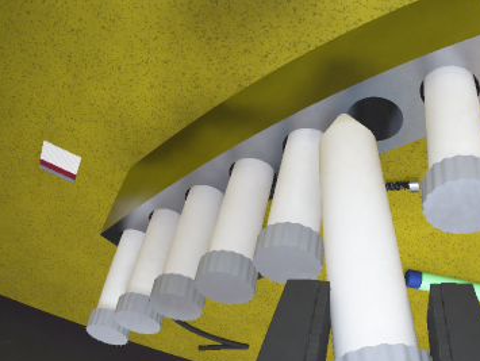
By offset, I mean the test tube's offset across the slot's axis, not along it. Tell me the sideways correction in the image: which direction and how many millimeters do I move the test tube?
Right, 11.2 mm
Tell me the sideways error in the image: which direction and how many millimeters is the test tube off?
Left, 11.2 mm
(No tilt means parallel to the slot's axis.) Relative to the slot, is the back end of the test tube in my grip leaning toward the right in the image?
Yes
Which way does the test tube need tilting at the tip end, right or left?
Right
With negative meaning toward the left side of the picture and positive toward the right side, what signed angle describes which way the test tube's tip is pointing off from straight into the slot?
-8°
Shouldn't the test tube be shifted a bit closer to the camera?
No
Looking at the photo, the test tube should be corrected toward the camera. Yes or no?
No
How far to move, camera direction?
8.2 mm away from the camera.
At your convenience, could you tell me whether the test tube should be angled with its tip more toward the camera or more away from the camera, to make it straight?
Toward
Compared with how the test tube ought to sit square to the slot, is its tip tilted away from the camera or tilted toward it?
Away from the camera
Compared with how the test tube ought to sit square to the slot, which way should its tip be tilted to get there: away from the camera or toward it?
Toward it
